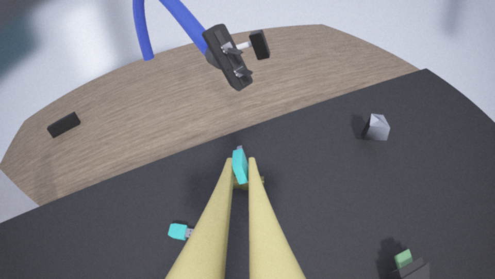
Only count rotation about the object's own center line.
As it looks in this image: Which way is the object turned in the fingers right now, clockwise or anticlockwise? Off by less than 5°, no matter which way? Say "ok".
anticlockwise
